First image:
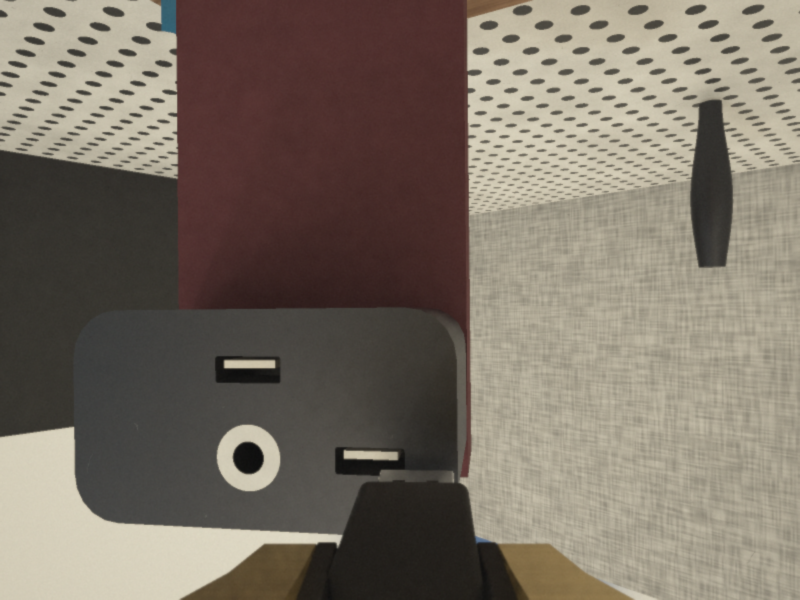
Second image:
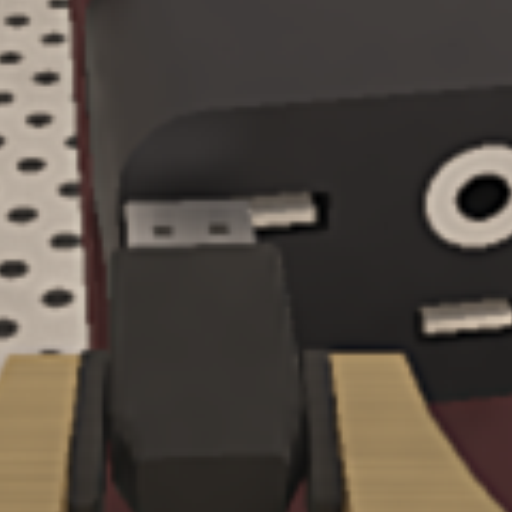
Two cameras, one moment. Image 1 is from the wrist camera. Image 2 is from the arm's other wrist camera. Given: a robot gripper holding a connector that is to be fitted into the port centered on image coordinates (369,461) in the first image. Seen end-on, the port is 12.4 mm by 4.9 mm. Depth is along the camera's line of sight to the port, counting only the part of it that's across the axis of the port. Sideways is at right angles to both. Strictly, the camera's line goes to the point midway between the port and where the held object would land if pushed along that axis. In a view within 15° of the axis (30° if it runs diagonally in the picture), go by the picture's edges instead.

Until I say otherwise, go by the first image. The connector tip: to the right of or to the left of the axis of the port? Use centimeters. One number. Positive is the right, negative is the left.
0.9
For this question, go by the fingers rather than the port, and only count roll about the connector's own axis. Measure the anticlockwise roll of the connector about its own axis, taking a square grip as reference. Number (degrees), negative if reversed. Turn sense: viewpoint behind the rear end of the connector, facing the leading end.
0
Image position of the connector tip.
(416, 483)
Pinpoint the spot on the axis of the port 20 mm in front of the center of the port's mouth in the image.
(338, 501)
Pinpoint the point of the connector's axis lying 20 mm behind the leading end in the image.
(411, 539)
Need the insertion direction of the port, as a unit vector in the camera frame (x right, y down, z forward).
[0.15, 0.00, 0.99]
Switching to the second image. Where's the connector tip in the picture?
(188, 220)
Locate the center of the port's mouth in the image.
(269, 216)
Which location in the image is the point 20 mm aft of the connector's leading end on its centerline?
(198, 335)
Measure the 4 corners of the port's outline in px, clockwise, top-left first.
(208, 201), (330, 190), (328, 230), (208, 241)
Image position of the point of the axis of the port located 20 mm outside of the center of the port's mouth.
(308, 335)
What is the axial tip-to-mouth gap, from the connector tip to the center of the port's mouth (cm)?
0.3
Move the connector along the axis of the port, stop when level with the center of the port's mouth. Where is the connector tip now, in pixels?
(184, 203)
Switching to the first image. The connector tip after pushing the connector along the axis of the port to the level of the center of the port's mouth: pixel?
(419, 477)
